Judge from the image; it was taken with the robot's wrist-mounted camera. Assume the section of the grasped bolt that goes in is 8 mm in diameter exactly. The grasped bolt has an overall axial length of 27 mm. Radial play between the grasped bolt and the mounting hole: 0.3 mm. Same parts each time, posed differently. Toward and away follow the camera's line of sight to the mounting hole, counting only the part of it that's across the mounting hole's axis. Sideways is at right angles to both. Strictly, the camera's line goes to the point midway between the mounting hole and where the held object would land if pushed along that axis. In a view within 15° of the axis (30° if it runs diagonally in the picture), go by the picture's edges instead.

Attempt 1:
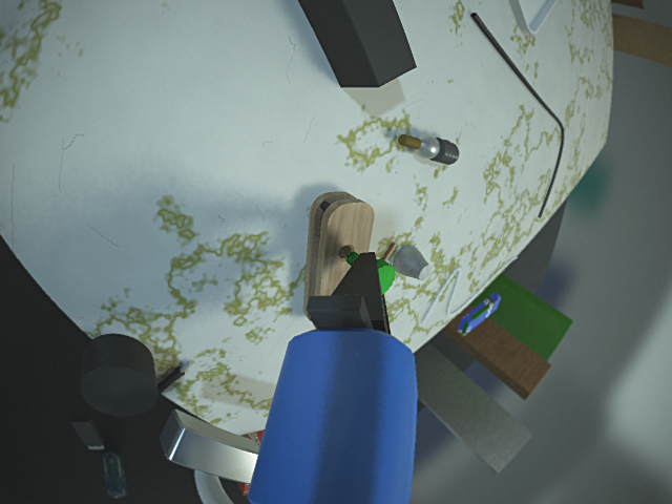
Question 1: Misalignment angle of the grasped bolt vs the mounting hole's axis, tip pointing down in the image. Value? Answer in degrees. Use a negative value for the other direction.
0
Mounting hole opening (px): (346, 253)
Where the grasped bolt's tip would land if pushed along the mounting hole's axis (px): (346, 253)

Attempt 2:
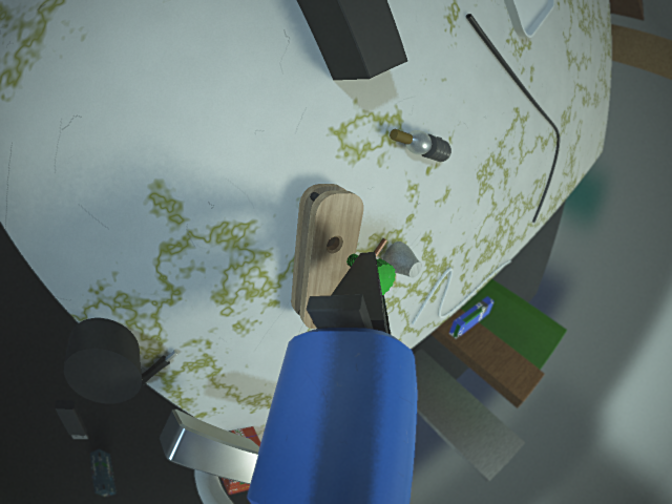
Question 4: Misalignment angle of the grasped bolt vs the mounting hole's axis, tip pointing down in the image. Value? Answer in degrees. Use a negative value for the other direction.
2
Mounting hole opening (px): (334, 244)
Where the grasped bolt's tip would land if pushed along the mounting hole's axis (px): (342, 251)

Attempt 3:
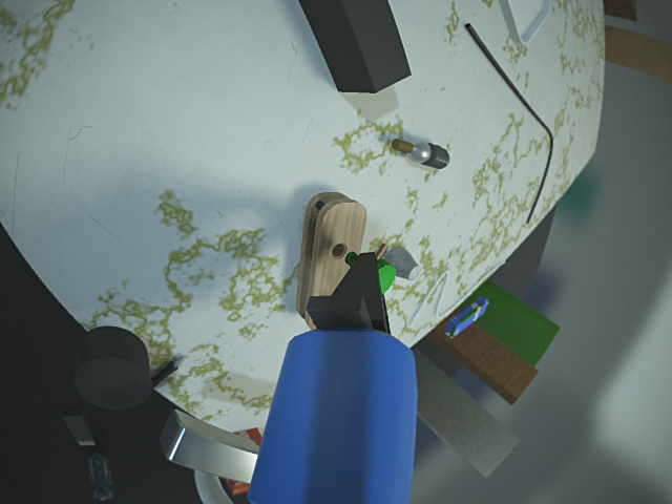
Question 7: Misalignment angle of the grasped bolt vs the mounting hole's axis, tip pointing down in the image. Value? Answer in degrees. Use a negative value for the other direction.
1
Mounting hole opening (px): (339, 251)
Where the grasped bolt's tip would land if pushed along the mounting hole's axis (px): (338, 247)
